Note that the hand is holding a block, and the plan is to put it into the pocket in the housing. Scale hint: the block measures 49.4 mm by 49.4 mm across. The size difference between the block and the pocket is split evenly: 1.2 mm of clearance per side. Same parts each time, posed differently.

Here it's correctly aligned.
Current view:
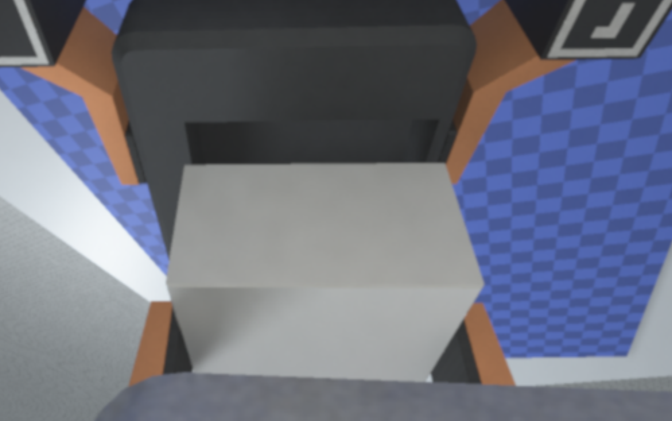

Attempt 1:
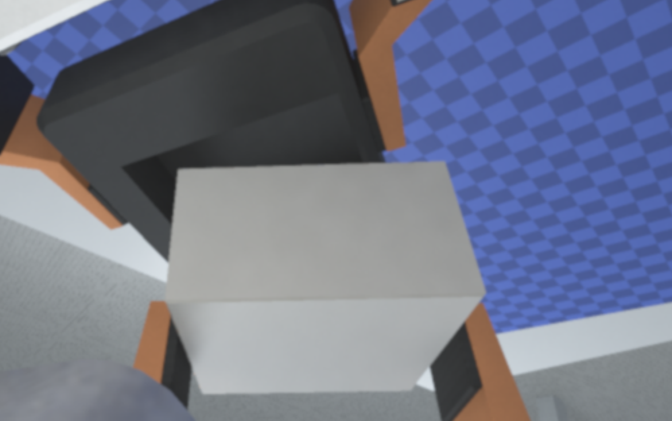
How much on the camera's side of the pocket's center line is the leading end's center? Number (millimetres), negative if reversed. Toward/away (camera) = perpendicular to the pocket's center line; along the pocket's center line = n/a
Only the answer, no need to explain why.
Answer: 3.8

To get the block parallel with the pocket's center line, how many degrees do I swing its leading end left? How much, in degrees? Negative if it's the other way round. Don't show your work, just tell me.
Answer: -2

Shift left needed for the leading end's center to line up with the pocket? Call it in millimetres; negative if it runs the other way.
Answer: 8.6

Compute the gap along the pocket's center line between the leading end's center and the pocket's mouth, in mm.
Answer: 12.5 mm

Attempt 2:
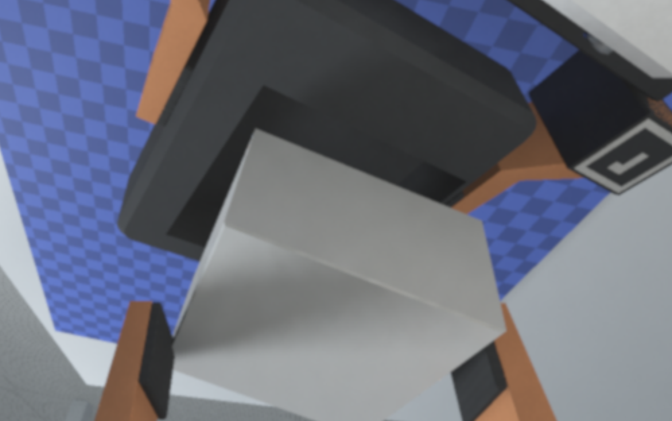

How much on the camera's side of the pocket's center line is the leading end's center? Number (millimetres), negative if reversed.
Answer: -3.9

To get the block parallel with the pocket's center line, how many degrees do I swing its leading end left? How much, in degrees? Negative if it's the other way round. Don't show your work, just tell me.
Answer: 8

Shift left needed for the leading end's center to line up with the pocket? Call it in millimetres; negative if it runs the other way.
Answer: 2.8

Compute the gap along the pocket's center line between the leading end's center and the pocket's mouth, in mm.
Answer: 9.4 mm

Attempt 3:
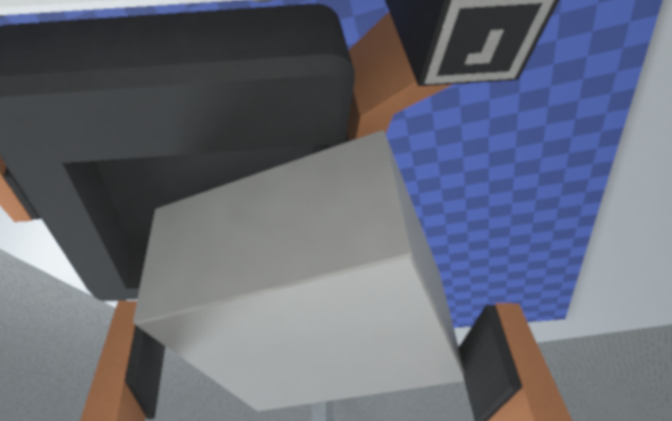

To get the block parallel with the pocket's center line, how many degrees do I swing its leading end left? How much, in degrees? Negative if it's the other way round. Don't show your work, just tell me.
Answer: 5

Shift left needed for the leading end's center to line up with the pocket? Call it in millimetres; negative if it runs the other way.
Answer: 22.4

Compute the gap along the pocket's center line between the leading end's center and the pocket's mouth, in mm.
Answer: 5.1 mm

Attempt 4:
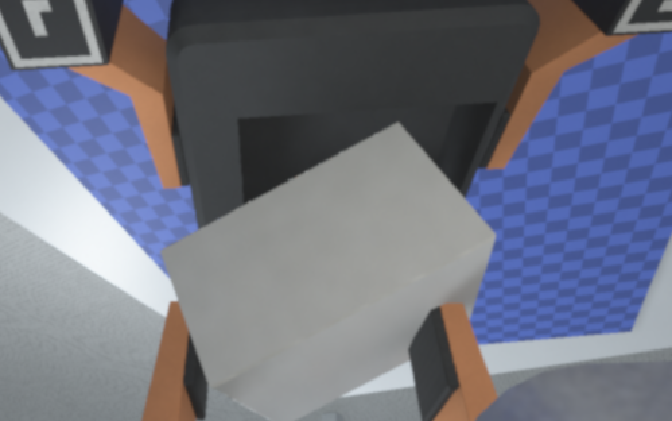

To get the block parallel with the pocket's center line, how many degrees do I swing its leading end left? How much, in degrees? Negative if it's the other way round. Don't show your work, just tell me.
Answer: -18

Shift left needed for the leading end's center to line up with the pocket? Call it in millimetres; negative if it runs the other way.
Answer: -13.1

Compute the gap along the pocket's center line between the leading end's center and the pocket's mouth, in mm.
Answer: 11.8 mm

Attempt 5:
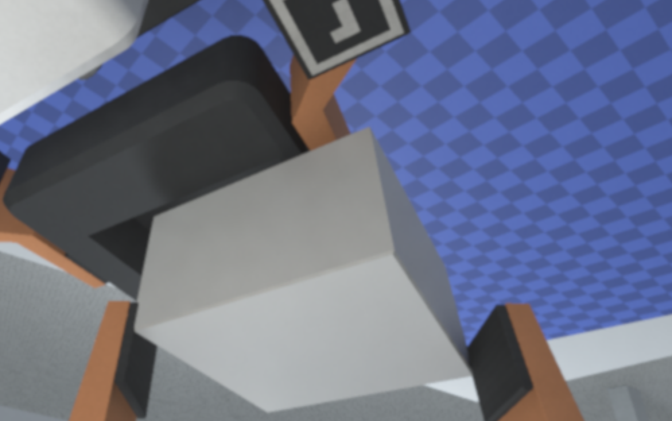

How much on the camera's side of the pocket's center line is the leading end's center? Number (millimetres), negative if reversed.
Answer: 11.5

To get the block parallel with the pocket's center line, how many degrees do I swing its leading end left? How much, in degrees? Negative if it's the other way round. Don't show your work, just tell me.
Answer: 0

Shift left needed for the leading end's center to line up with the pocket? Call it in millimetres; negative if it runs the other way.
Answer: 16.9

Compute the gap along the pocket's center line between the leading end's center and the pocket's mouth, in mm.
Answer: 2.3 mm

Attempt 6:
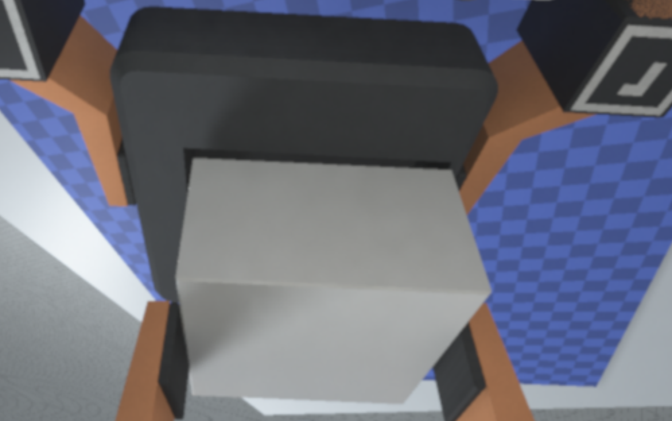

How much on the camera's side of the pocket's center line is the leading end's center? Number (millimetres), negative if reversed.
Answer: 0.6

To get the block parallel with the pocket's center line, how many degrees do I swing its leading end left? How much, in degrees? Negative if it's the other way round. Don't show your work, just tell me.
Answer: -1

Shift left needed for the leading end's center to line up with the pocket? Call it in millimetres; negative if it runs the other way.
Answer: 1.1

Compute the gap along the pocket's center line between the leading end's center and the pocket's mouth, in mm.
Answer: 1.5 mm

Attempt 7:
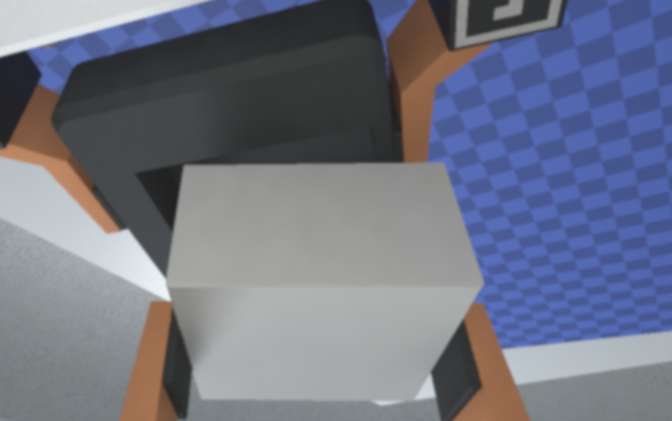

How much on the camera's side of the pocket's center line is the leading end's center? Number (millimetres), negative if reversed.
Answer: 3.8

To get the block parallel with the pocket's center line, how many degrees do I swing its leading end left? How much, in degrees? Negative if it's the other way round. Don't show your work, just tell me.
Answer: 0

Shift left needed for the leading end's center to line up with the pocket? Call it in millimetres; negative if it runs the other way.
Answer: 6.9

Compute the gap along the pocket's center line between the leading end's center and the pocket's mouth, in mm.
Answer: 7.5 mm
